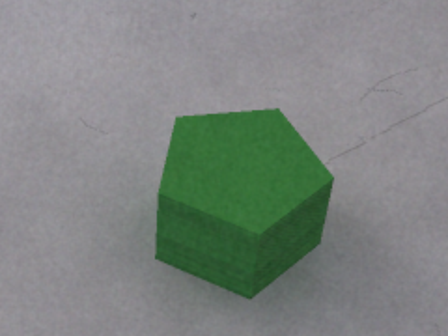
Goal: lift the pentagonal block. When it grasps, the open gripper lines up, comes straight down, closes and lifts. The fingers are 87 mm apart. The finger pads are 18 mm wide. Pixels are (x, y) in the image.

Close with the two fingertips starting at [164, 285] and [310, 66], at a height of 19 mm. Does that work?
Yes
